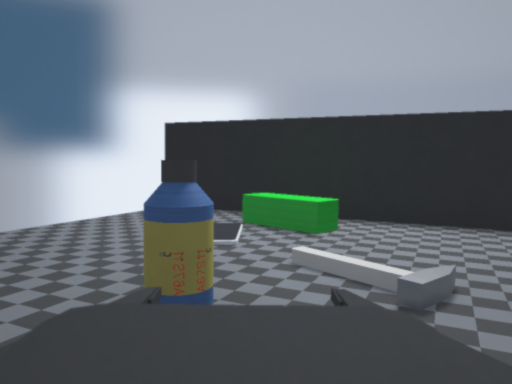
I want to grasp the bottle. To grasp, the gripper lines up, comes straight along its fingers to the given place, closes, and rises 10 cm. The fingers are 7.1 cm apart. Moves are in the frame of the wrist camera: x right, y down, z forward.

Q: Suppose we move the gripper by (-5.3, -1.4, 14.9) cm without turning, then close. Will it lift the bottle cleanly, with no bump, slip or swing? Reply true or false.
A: true

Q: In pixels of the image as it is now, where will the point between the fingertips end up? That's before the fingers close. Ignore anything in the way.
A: (183, 227)
